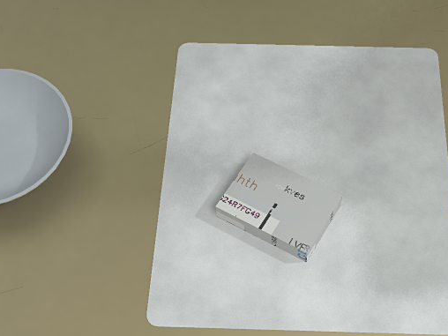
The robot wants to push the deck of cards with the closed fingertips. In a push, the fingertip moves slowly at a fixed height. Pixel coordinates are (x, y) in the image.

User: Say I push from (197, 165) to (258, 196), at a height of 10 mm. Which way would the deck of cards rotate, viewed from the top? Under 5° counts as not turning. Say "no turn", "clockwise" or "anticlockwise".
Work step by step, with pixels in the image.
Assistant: In the image, it goes mostly right.
The center of mass is at (279, 206).
The push's line passes through the center of mass.
Pushing right, through the center of mass, slides it with almost no turn.
Answer: no turn
